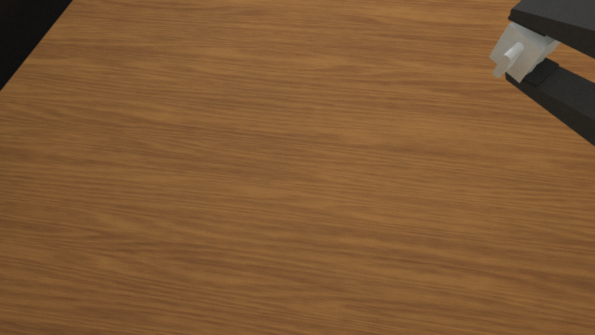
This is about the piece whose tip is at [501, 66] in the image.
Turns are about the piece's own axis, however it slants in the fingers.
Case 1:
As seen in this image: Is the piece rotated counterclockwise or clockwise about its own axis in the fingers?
clockwise
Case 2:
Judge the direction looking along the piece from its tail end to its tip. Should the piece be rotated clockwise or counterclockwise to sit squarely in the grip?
clockwise
